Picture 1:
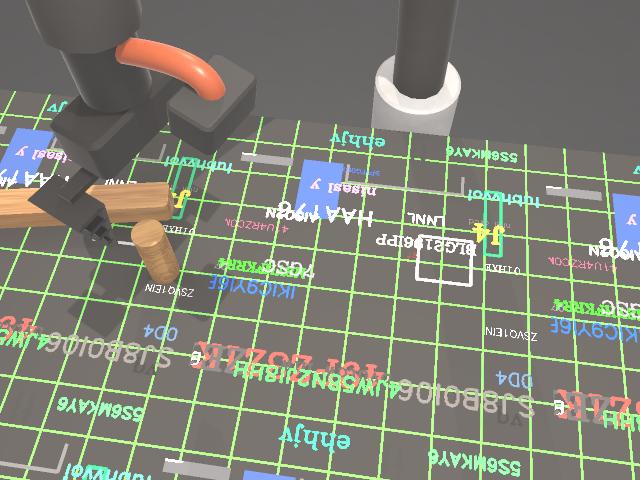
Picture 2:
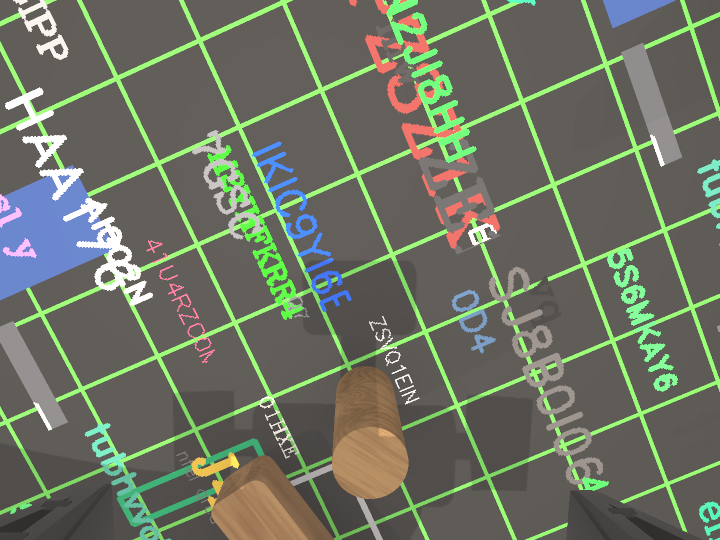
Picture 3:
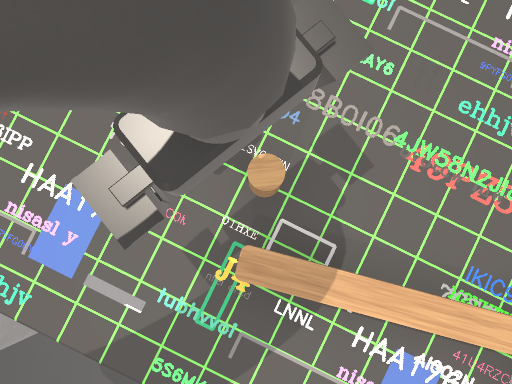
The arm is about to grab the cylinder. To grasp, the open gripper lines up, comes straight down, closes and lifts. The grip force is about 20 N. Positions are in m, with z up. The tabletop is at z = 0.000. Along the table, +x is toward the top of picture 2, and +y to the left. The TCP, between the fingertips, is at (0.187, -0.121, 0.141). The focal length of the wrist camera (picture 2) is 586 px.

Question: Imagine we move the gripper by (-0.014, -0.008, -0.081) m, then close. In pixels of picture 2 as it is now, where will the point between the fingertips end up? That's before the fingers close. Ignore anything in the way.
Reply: (367, 426)

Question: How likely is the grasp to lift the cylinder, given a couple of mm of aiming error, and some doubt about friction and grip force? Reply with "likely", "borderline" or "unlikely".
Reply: likely
